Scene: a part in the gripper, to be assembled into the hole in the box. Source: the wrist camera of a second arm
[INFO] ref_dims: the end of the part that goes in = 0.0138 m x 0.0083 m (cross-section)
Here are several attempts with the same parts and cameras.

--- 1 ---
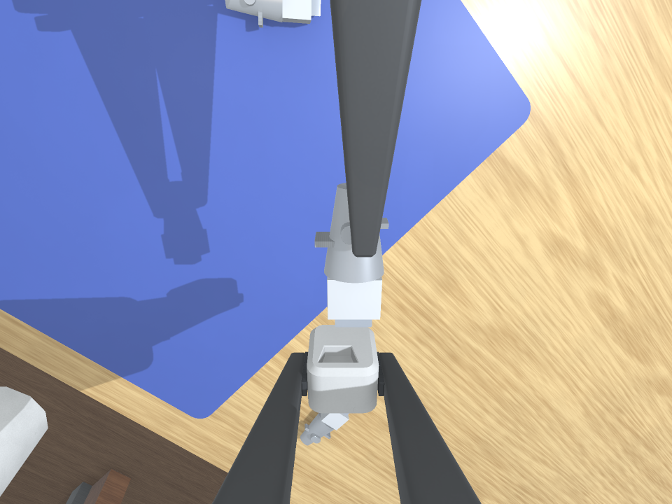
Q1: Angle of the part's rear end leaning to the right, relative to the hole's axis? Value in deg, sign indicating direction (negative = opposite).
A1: 0
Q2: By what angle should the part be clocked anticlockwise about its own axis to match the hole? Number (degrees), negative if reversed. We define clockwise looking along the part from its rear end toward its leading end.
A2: 0
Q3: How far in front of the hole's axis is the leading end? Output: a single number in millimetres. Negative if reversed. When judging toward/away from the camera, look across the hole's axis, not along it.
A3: 4.4
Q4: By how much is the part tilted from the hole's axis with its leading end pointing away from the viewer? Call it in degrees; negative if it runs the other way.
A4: 0
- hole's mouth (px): (337,353)
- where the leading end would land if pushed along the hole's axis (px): (352,361)
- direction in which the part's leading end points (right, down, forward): [0.00, 0.91, 0.41]

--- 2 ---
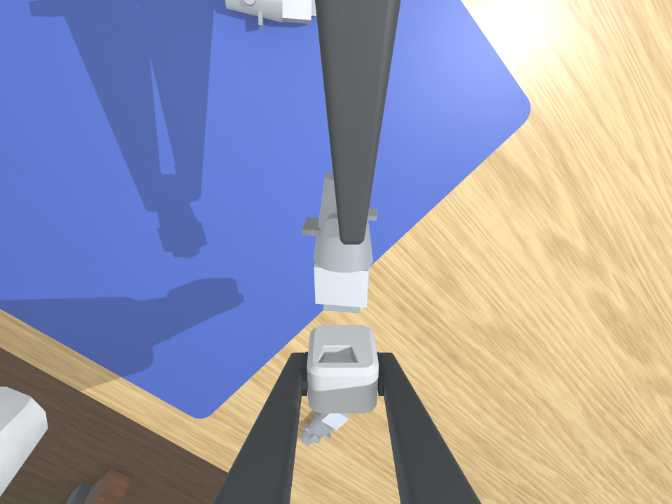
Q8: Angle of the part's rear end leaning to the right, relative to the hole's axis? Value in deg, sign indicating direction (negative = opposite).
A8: 0
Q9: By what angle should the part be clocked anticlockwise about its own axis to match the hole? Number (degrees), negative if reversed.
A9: 7
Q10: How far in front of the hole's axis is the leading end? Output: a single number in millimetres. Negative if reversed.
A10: -0.1
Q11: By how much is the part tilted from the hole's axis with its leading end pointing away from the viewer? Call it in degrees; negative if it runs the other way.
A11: 7
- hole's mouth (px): (337,353)
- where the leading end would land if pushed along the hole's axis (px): (342,353)
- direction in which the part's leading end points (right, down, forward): [0.00, 0.85, 0.52]
